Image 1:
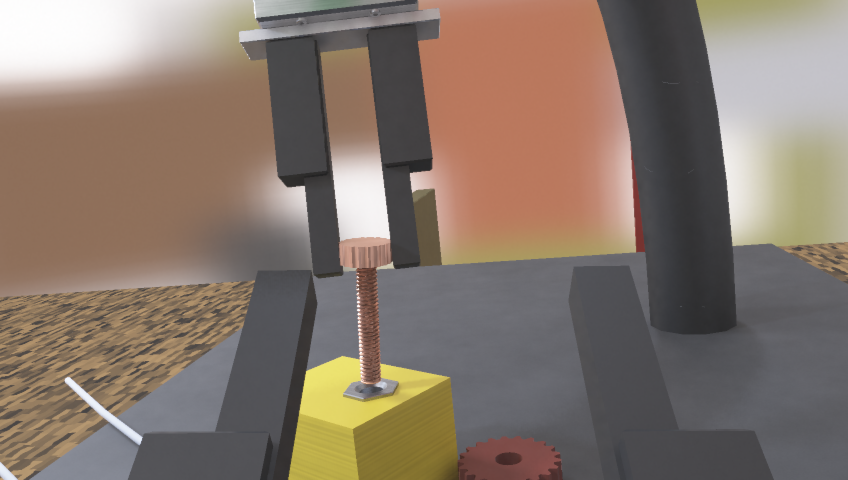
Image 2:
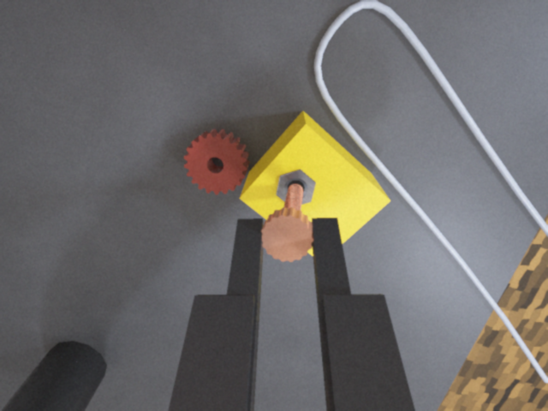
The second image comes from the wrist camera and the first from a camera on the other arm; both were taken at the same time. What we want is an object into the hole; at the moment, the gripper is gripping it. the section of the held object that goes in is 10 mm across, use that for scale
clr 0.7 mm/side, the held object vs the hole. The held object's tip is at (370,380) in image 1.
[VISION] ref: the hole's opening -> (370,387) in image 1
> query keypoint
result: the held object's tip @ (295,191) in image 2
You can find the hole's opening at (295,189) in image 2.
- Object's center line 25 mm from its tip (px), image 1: (368,329)
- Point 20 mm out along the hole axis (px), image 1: (366,345)
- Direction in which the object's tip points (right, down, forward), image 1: [0.03, 0.98, 0.19]
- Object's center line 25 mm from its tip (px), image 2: (292,205)
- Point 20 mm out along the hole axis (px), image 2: (296,201)
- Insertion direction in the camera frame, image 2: [0.05, -0.40, 0.91]
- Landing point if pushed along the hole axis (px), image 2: (295,189)
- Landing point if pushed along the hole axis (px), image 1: (371,387)

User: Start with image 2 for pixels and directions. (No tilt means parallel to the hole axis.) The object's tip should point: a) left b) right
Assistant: a

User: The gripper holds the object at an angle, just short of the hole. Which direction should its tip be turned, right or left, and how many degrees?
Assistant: Left, 4 degrees

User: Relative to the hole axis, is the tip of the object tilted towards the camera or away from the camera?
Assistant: Away

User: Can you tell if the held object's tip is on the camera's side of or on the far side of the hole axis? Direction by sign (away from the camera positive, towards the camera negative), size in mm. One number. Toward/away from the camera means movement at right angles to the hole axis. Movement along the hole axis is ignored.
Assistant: -0.1

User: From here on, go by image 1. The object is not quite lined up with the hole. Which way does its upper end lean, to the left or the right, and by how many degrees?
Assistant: To the right, 4°

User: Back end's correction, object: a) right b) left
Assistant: b

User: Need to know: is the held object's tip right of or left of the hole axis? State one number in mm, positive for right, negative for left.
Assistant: 0.3

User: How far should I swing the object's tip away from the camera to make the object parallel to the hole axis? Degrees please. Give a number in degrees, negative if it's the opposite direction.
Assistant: -2
